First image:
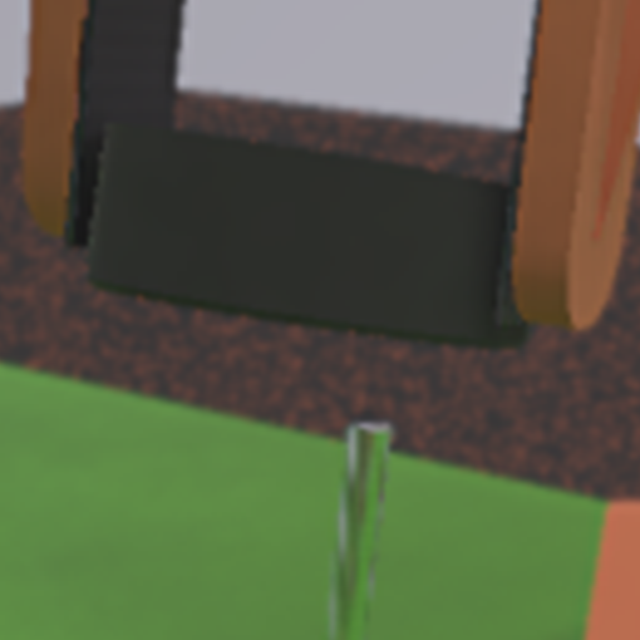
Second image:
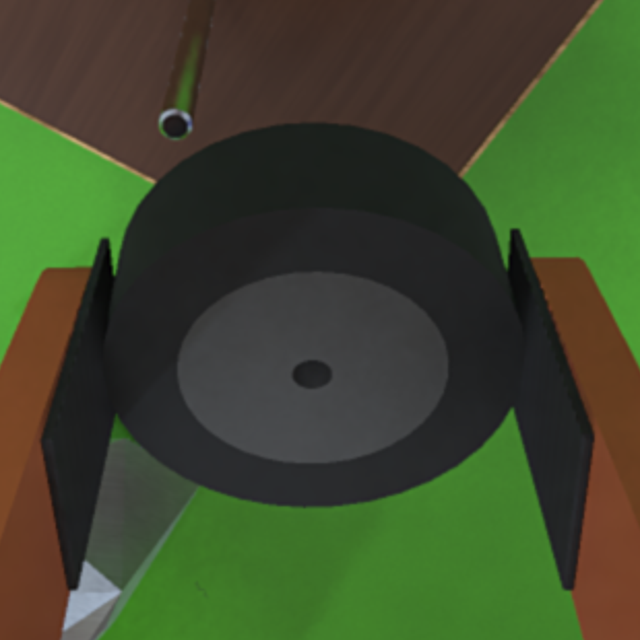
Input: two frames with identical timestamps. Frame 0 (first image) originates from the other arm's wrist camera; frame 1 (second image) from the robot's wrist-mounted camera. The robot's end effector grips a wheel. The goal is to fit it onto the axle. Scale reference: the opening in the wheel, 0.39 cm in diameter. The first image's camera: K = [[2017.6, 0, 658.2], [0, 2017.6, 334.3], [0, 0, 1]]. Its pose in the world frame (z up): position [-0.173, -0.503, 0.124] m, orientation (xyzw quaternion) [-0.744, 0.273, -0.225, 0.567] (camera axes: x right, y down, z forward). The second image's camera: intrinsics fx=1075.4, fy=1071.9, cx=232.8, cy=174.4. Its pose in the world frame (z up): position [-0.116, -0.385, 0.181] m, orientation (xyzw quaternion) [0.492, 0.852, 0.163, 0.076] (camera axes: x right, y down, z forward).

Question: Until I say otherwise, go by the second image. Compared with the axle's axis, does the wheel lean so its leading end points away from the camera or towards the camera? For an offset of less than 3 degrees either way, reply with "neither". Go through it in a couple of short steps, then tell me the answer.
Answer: If it were straight, the wheel would be seen about 34° from end-on
It's seen about 41° from end-on
Its tail end leans 41 - 34 = 7° away from the camera, so its leading end points towards the camera
So: towards

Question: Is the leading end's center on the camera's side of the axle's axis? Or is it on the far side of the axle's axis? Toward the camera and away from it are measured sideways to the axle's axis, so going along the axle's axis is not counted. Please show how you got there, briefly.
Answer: The second image: leading end at (307, 276), axle at (175, 126)
The first image: leading end at (310, 316), axle at (371, 420)
Let g be the gap along the axis, d the offset away from the second image's camera, and s the offset to the right in the second image
s ≈ 15.1 mm
In the second image it looks 12.6 mm out along the axis: 0.44 g + 0.89 d - 0.14 s = 12.6
In the first image it looks 8.8 mm out along the axis: 0.98 g + 0.19 d + 0.1 s = 8.8
Solving: g = 4.7 mm, d = 14.2 mm
So: far side
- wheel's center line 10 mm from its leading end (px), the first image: (326, 208)
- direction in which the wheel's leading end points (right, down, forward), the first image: [-0.15, 0.99, 0.03]
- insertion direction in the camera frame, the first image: [-0.14, 0.98, 0.15]
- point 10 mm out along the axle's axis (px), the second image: (165, 171)
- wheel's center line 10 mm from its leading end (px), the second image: (310, 342)
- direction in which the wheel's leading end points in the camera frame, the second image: [0.02, -0.58, 0.82]
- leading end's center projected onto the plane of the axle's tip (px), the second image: (306, 253)
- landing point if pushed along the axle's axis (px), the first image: (304, 366)
